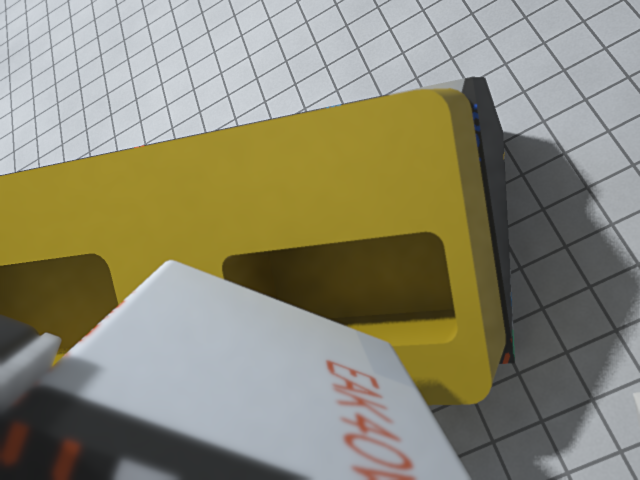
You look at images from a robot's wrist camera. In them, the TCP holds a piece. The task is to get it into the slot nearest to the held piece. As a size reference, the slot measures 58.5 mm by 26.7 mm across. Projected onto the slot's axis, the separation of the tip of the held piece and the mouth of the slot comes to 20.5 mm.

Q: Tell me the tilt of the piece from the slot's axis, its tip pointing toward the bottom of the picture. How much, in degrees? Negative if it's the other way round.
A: 6
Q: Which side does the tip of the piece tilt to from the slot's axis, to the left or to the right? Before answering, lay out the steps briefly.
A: Tip at [263, 349]
50 mm back along its center line: [256, 444]
If it were straight, that would be at [122, 465]
The difference has a component of 120.9 px to the right
At about 5.77 px/mm, that's 120.9 / 5.77 = 21.0 mm
Its back end leans asin(21.0 / 50) = 25° that way, so its tip points to the left
Answer: left
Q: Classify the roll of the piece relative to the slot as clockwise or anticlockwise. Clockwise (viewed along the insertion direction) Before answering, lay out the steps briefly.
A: Across its tip, its midline runs from [146, 306] to [376, 391]
Matched to the slot, that would run from [142, 374] to [384, 326]
So it's rolled about 33° clockwise
Answer: clockwise
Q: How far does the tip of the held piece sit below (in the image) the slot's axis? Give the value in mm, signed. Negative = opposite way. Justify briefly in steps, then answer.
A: Tip at [263, 349], slot at [332, 297]
Gap along the axis ≈ 20.5 mm
Pushed straight in, it lands at [300, 320]
Its miss has a component of 27.5 px toward the bottom of the picture
Scale that way ≈ 3.83 px/mm
Offset = 27.5 / 3.83 = 7.2 mm
Answer: 7.2
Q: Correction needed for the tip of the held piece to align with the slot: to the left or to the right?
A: right
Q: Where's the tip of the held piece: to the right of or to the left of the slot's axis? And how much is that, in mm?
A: left, 8.7 mm
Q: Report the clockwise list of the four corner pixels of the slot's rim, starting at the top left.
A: [219, 256], [441, 229], [459, 342], [240, 354]
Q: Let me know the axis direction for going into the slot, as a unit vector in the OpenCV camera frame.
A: [0.36, -0.22, 0.91]
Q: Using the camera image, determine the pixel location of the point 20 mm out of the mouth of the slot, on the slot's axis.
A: [300, 323]
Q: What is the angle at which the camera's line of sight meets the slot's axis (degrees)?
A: 27°
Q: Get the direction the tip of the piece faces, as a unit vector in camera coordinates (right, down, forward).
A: [-0.06, -0.13, 0.99]
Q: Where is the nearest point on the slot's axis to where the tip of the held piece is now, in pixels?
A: [299, 324]
